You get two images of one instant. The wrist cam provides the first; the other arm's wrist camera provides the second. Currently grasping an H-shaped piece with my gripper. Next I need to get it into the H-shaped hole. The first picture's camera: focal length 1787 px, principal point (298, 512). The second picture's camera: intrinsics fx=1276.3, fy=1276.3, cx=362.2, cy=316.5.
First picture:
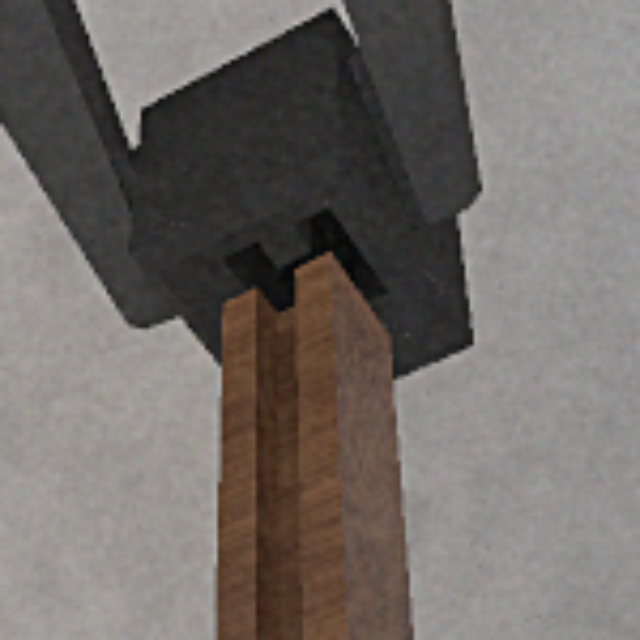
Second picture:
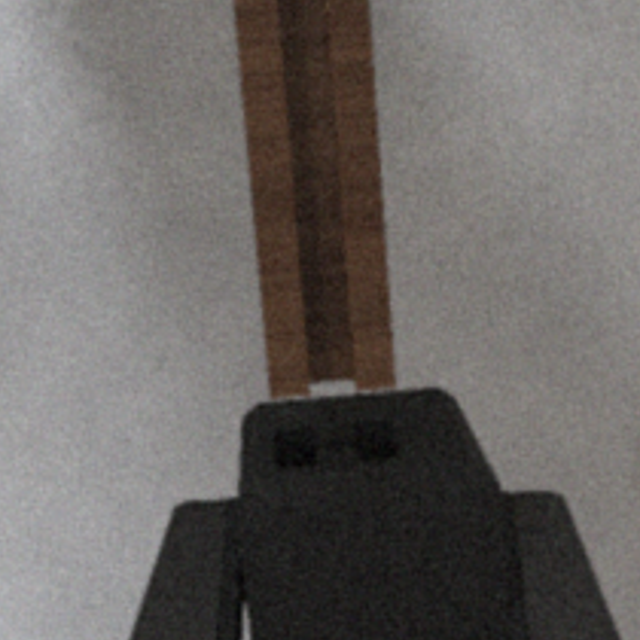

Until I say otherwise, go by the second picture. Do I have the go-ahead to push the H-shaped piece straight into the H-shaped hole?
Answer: Yes. It's lined up and straight, so push it straight in.
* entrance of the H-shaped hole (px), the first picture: (306, 276)
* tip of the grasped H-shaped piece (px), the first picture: (307, 320)
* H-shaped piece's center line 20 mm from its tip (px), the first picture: (311, 452)
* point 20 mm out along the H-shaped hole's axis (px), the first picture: (309, 401)
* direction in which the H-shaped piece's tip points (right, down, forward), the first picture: [-0.01, -0.71, 0.71]
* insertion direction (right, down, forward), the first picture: [-0.01, -0.71, 0.70]
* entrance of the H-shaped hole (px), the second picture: (335, 443)
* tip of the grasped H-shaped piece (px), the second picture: (330, 376)
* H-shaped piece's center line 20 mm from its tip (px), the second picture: (314, 185)
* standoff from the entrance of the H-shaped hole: 7.4 mm
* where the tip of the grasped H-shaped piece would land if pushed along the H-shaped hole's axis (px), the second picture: (335, 443)
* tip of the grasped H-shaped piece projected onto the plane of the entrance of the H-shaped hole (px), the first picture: (306, 276)
